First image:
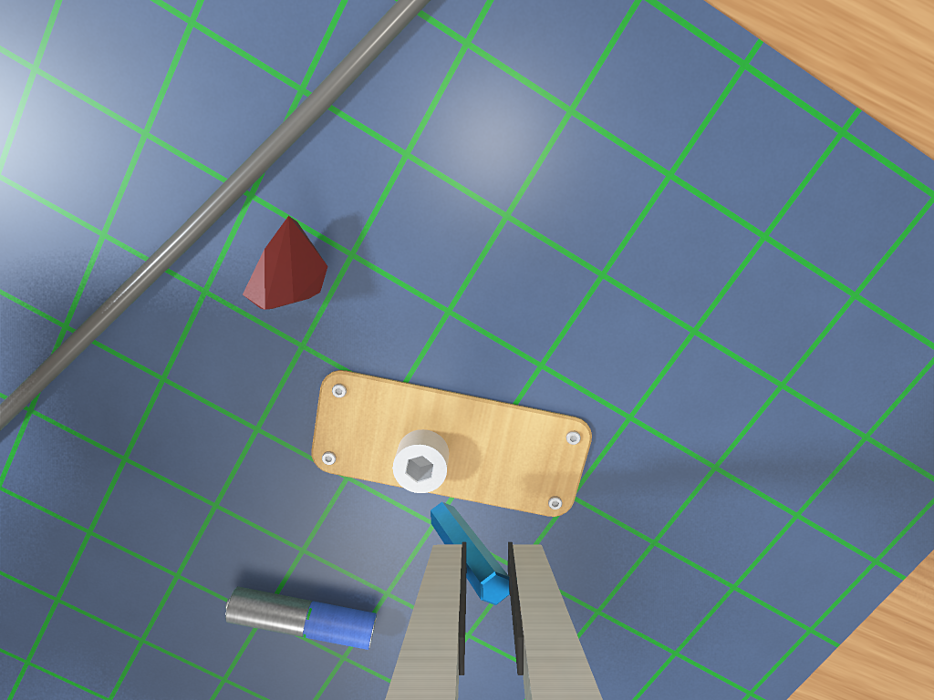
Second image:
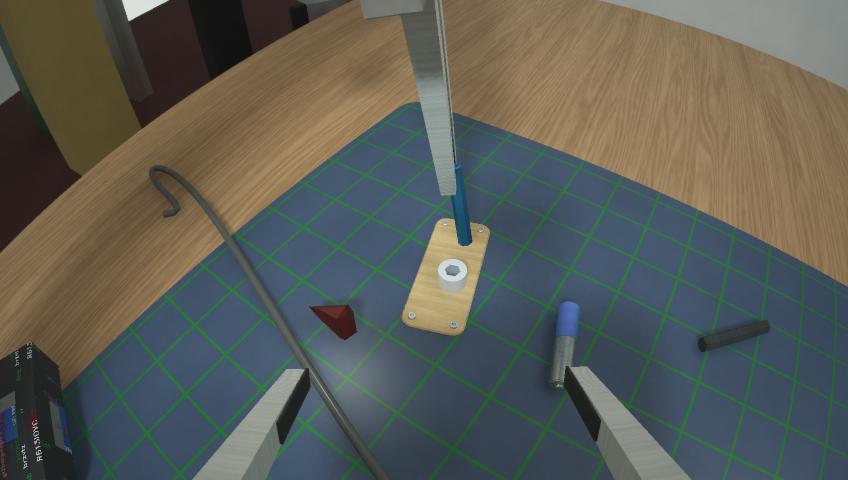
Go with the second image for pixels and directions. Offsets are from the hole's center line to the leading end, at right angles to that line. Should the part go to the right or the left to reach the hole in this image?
The left
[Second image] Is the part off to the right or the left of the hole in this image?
The right
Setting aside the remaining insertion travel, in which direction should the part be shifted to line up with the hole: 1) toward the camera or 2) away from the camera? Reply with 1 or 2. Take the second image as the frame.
1
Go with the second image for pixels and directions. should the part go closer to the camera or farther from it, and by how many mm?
closer to the camera, 6.8 mm
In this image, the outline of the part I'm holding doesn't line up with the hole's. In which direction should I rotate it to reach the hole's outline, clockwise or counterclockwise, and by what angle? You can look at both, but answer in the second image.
Clockwise, 12°.
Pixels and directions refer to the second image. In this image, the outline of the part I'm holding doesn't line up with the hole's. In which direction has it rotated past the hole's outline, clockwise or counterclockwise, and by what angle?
Counterclockwise, 12°.
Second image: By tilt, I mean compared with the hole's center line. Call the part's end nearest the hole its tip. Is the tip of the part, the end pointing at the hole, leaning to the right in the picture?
Yes
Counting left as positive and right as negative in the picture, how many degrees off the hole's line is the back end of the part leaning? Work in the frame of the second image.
10°
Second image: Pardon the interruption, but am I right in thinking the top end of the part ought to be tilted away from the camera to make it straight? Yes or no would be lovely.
No
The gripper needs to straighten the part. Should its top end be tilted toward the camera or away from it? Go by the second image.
toward
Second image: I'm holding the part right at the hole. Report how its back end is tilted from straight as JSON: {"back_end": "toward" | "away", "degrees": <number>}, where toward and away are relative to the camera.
{"back_end": "away", "degrees": 20}
